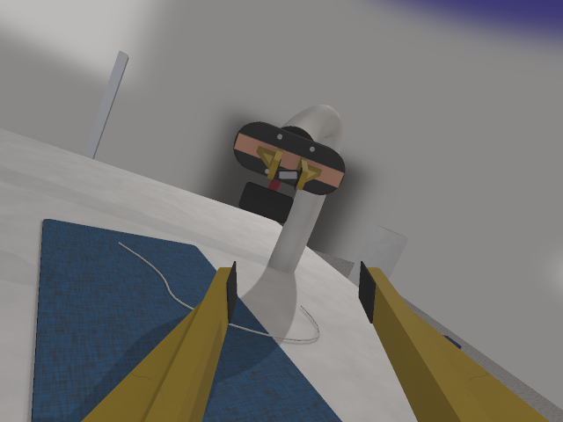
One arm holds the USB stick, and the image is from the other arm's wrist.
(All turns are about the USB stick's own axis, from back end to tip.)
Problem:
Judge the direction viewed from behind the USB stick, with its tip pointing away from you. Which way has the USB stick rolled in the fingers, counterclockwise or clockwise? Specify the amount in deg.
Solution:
Clockwise, 20 deg

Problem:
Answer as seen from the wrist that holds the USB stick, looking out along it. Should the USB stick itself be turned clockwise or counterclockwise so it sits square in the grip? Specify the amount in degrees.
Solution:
Counterclockwise, 20 deg

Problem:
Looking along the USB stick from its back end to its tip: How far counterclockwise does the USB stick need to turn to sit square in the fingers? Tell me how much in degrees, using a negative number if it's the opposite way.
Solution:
20
